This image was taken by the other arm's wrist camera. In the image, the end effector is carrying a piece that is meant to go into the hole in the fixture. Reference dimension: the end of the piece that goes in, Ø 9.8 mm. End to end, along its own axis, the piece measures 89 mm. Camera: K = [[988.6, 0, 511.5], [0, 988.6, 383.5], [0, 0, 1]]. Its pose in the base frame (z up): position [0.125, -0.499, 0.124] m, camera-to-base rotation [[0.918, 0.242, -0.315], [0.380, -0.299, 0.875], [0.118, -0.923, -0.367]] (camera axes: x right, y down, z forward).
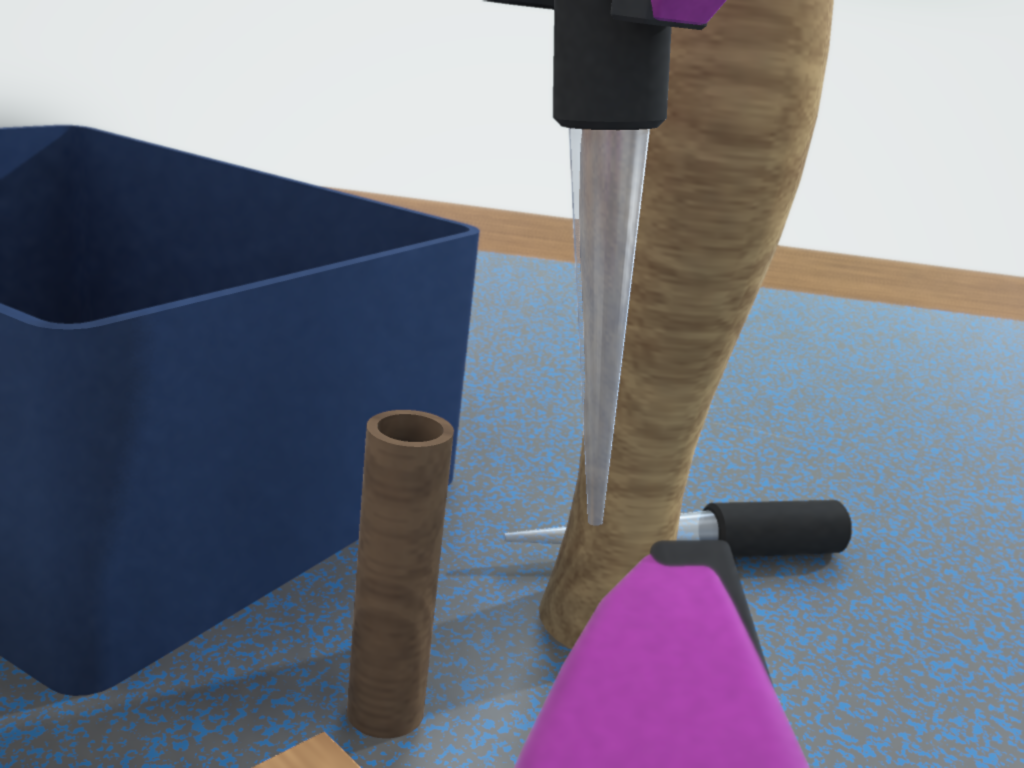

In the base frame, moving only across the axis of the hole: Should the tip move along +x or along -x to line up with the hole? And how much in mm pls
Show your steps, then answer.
Move right ≈ -28.9 mm, along [0.94, 0.34, 0.00]
Move to the far side ≈ 25.7 mm, along [-0.34, 0.94, 0.00]
x: -28.9 × 0.94 + 25.7 × -0.34 = -35.9 mm
So: -x, 35.9 mm

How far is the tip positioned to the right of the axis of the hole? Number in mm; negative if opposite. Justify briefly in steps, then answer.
Tip at (595, 522), hole at (410, 427)
Gap along the axis ≈ 1.2 mm
Pushed straight in, it lands at (594, 529)
Its miss has a component of 193.5 px right
Scale that way ≈ 6.69 px/mm
Offset = 193.5 / 6.69 = 28.9 mm
So: 28.9

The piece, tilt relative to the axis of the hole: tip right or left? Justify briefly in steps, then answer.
Tip at (595, 522)
50 mm back along its center line: (608, 148)
If it were straight, that would be at (658, 154)
The difference has a component of 48.4 px left
At about 8.37 px/mm, that's 48.4 / 8.37 = 5.8 mm
Its upper end leans asin(5.8 / 50) = 7° that way, so its tip points right
So: Right

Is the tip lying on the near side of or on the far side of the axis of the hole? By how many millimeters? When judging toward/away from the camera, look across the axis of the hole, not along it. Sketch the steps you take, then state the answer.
Tip at (595, 522), hole at (410, 427)
Gap along the axis ≈ 1.2 mm
Pushed straight in, it lands at (594, 529)
Its miss has a component of 78.0 px to the near side
Scale that way ≈ 3.03 px/mm
Offset = 78.0 / 3.03 = 25.7 mm
So: Near side, 25.7 mm

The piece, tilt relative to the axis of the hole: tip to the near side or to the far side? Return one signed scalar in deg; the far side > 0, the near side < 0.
-2

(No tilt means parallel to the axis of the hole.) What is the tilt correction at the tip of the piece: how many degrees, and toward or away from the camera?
2° away from the camera

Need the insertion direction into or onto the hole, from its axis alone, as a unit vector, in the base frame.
[0.00, 0.00, -1.00]

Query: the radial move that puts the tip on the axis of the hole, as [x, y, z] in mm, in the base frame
[-36.0, 14.2, 0.0]
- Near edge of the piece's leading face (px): (595, 525)
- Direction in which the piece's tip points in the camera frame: [0.00, 0.95, 0.32]
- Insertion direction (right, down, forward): [-0.12, 0.92, 0.37]
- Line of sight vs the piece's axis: 63°
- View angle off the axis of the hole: 65°
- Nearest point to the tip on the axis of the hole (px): (411, 421)
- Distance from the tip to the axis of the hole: 38.7 mm
